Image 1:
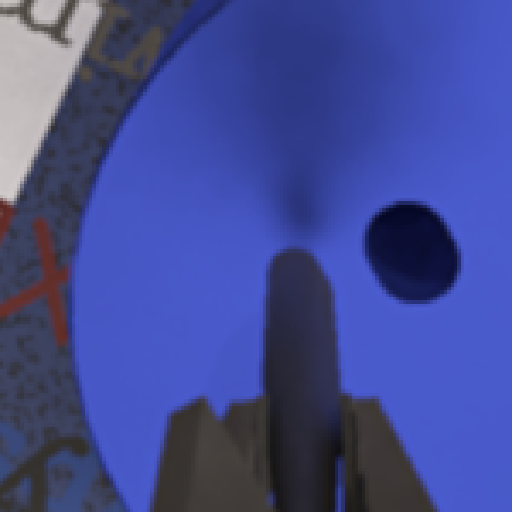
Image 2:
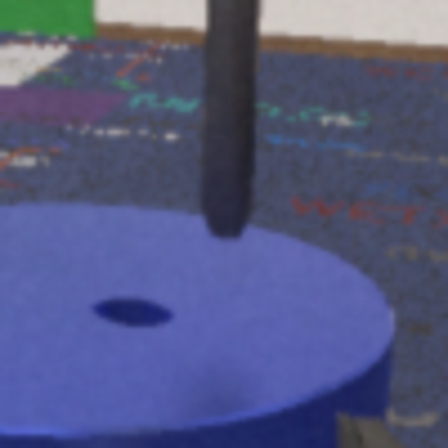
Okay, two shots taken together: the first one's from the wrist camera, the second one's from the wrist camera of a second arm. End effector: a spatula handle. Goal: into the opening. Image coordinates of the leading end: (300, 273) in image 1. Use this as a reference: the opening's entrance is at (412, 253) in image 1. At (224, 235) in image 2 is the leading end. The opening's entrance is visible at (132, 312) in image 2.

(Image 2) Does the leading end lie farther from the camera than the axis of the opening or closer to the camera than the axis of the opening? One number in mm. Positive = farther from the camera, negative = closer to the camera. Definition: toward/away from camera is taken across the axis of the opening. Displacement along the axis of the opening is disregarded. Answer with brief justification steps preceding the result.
Image 2: leading end at (224, 235), opening at (132, 312)
Image 1: leading end at (300, 273), opening at (412, 253)
Let g be the gap along the axis, d the offset away from image 2's camera, and s the offset to the right in image 2
s ≈ 12.8 mm
In image 2 it looks 11.2 mm out along the axis: 0.94 g + 0.35 d - 0.01 s = 11.2
In image 1 it looks -1.0 mm out along the axis: 0.28 g + 0.83 d - 0.47 s = -1.0
Solving: g = 11.2 mm, d = 2.3 mm
Final answer: 2.3
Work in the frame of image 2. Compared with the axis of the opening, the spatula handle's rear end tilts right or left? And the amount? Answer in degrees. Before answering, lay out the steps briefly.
Leading end at (224, 235)
30 mm back along its center line: (232, 27)
If it were straight, that would be at (233, 27)
The difference has a component of 1.1 px left
At about 7.26 px/mm, that's 1.1 / 7.26 = 0.2 mm
Its rear end leans asin(0.2 / 30) = 0° that way
Final answer: 0°
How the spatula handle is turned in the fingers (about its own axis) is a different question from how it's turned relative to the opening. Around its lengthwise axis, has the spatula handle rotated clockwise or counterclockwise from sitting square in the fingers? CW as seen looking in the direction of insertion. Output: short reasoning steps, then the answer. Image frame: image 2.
Across its leading end, its midline runs from (212, 231) to (237, 239)
Square in the fingers, that would run from (220, 230) to (229, 240)
So it's rolled about 28° counterclockwise
Final answer: Counterclockwise
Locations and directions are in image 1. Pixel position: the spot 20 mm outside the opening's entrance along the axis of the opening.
(426, 306)
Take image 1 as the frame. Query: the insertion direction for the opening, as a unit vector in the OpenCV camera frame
[-0.03, -0.21, 0.98]
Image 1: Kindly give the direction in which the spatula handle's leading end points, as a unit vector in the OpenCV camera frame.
[-0.03, -0.22, 0.98]
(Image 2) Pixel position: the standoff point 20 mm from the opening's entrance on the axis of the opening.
(136, 177)
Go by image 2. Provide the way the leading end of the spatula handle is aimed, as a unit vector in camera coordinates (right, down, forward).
[-0.03, 0.96, 0.26]
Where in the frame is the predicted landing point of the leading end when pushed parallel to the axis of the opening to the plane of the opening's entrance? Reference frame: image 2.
(221, 309)
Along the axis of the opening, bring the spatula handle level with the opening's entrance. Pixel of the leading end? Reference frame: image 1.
(299, 245)
